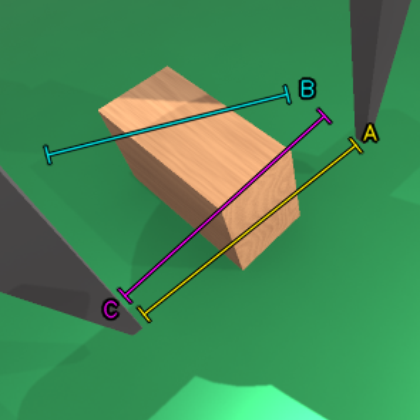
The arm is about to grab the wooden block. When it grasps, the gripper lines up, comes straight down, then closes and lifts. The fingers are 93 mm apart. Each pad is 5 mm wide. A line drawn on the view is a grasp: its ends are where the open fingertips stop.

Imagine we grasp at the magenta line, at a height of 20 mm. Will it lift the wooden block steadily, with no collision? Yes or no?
Yes
